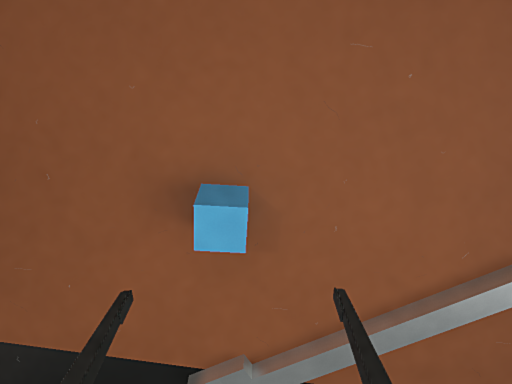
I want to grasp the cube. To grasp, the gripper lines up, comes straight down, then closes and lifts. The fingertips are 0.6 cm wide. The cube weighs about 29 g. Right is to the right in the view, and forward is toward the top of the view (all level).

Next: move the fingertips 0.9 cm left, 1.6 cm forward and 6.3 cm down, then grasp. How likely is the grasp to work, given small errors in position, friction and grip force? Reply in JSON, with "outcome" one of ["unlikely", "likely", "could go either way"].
{"outcome": "likely"}
